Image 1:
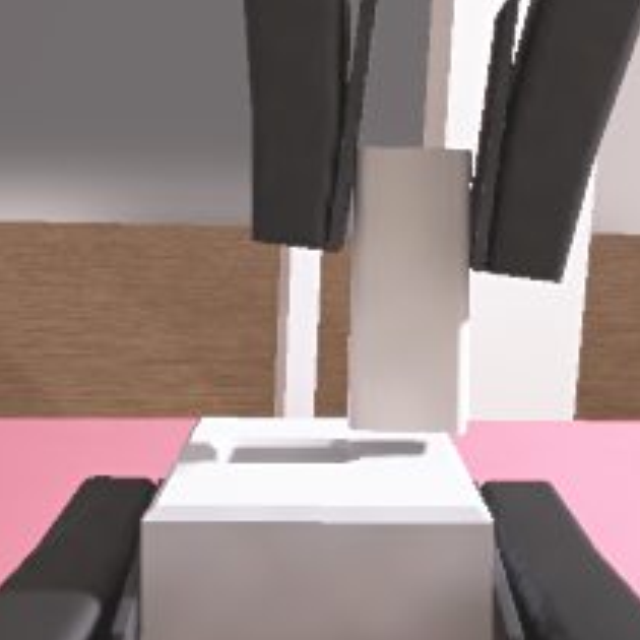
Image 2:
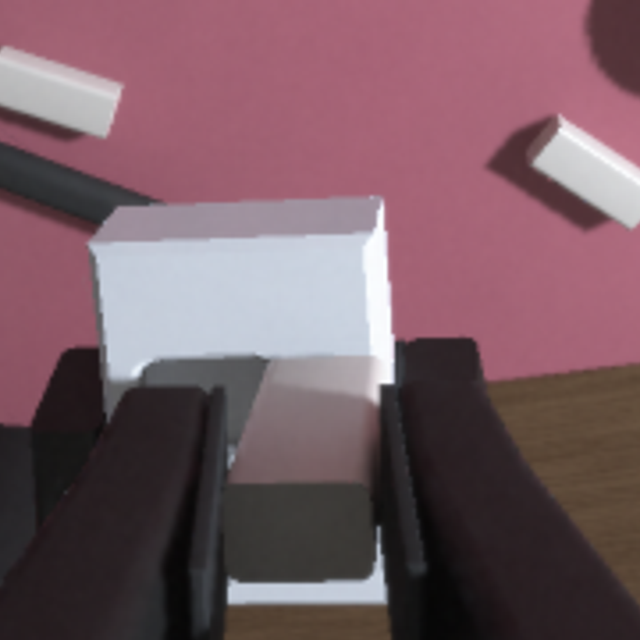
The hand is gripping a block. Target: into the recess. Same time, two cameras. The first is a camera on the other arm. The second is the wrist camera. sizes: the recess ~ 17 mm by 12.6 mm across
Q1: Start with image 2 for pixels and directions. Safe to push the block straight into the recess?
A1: No. Tilt the block's rear end 4 deg further from the camera, pivoting on its tip. Move the block 13.0 mm to the left and 7.8 mm further from the camera. Then guide it straight in.
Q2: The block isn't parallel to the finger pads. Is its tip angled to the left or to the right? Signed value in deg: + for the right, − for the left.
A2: 6
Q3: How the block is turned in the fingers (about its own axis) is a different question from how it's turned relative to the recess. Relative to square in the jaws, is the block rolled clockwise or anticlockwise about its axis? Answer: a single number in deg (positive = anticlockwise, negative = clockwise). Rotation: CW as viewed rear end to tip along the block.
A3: 3
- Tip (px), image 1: [405, 427]
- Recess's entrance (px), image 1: [283, 449]
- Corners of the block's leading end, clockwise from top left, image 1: [347, 421], [458, 424], [468, 434], [349, 431]
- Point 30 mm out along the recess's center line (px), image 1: [285, 200]
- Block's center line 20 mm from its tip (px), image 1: [409, 264]
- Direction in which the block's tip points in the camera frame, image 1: [-0.03, 1.00, -0.07]
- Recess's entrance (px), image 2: [207, 411]
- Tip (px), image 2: [327, 396]
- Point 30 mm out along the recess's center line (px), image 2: [152, 545]
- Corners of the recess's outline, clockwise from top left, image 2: [133, 363], [273, 359], [282, 458], [143, 460]
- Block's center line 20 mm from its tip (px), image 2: [311, 469]
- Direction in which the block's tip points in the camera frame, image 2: [0.10, -0.11, 0.99]
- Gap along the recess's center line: 2.3 mm
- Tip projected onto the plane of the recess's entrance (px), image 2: [329, 388]
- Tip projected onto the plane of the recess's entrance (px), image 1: [405, 446]
